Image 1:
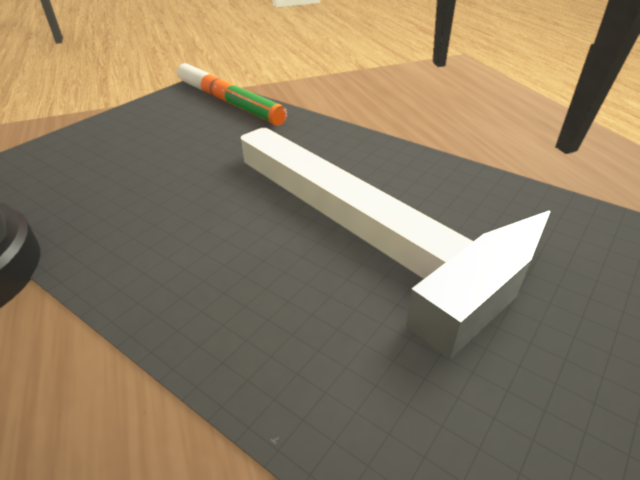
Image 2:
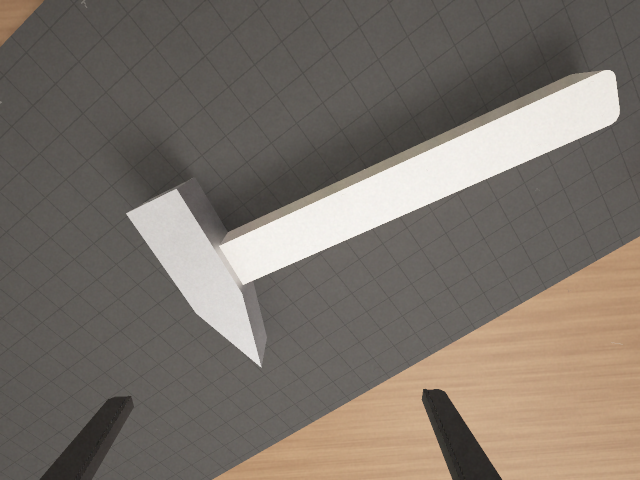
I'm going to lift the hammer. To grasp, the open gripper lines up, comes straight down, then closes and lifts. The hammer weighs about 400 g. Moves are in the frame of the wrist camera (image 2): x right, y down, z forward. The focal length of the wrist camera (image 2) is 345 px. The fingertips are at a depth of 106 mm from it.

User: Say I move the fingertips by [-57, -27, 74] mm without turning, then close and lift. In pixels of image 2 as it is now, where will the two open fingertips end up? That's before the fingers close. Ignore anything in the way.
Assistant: [100, 282] and [272, 279]

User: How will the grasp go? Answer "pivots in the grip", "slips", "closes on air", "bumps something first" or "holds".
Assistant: holds

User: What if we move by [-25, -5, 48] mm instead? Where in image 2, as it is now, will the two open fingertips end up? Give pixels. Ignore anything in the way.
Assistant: [135, 339] and [334, 335]

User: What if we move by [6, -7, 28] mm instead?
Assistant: [188, 347] and [416, 343]

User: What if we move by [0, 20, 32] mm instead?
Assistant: [176, 414] and [399, 409]
